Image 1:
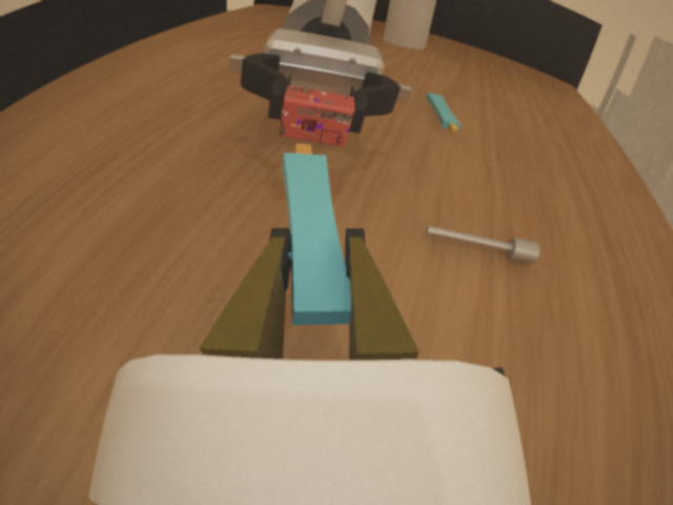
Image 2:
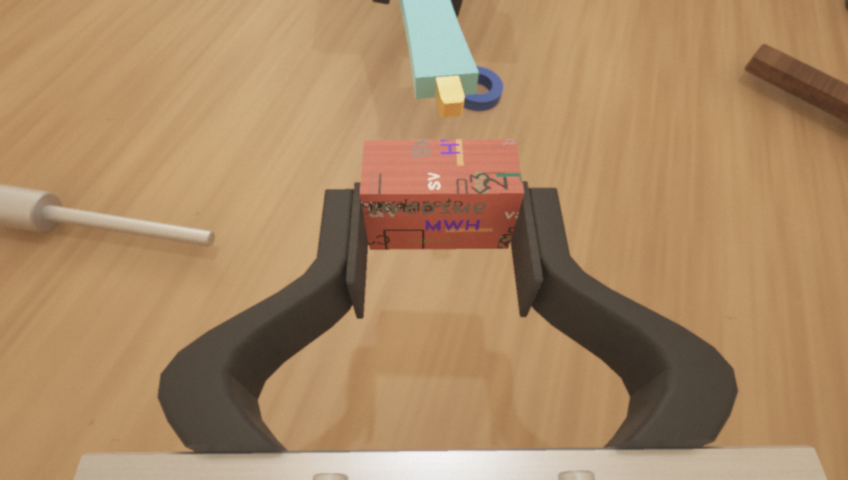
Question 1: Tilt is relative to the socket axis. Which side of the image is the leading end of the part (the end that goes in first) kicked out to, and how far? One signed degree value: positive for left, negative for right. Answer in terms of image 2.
-8°
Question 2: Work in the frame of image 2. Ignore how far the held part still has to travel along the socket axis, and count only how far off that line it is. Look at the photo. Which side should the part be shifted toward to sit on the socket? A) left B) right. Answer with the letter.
A
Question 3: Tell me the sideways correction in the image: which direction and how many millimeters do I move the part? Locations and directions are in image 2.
Left, 1.3 mm
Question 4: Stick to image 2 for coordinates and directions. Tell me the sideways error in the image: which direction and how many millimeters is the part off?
Right, 1.3 mm
